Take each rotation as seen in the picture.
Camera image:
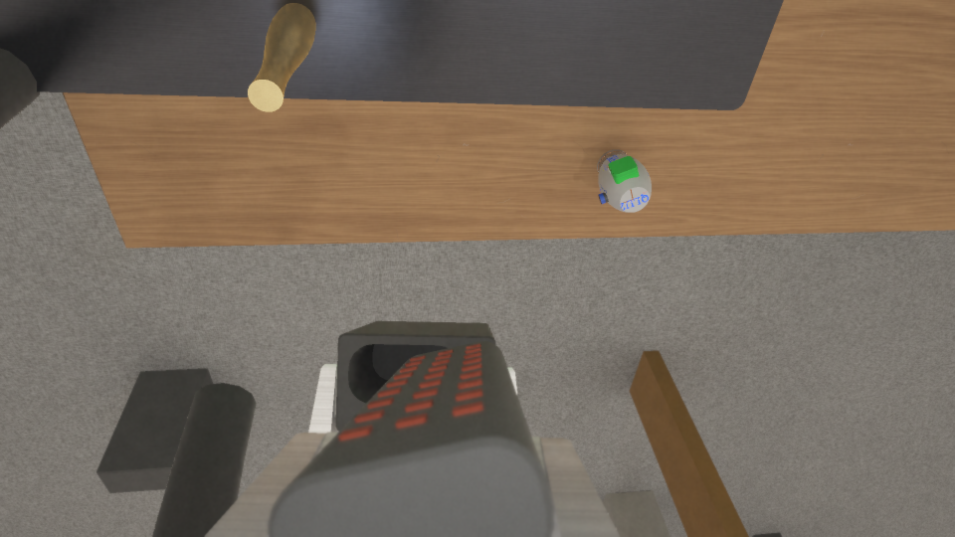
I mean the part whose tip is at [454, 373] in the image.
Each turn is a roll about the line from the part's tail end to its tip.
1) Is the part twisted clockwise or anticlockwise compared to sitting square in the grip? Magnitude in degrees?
13 deg anticlockwise
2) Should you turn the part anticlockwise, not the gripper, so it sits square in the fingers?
no
